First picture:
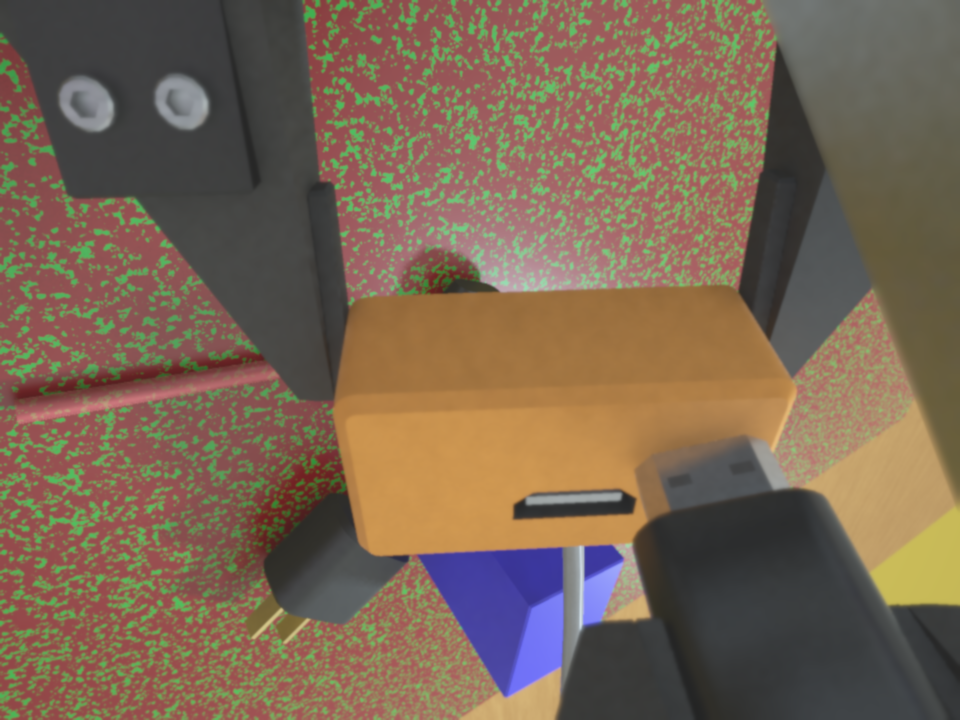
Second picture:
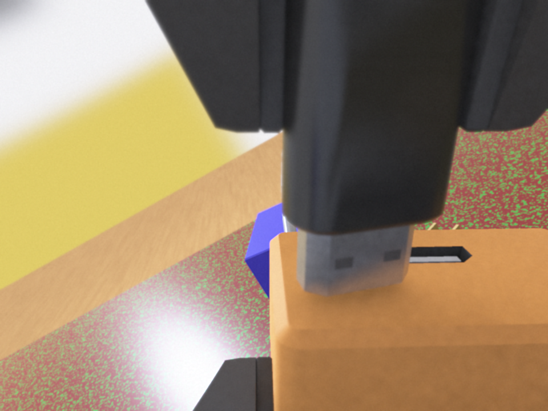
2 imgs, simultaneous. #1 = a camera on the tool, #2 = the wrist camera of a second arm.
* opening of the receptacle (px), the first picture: [575, 504]
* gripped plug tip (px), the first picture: [698, 456]
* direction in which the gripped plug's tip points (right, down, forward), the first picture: [-0.05, -0.64, 0.77]
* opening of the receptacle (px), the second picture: [422, 254]
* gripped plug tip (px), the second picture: [356, 281]
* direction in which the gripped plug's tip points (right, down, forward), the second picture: [0.00, 0.93, 0.37]
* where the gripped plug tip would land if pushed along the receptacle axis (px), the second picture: [355, 292]
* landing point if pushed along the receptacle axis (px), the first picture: [694, 445]
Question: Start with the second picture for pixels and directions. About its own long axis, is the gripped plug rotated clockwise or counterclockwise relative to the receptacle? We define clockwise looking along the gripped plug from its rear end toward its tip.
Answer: counterclockwise
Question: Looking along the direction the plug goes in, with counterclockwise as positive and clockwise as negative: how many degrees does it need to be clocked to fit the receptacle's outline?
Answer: -15°
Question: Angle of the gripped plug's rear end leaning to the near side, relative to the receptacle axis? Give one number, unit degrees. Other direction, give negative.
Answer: 0
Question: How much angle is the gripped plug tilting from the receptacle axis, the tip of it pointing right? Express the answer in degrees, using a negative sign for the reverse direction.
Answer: 0
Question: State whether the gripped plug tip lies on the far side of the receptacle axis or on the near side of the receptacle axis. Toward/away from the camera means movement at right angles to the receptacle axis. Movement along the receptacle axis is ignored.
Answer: near side
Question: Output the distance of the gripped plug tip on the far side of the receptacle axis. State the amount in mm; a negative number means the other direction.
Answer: -13.1
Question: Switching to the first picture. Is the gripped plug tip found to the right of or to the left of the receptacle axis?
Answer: right
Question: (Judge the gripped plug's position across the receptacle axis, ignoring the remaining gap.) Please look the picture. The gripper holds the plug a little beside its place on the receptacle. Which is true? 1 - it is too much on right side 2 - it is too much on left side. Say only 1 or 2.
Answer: 1
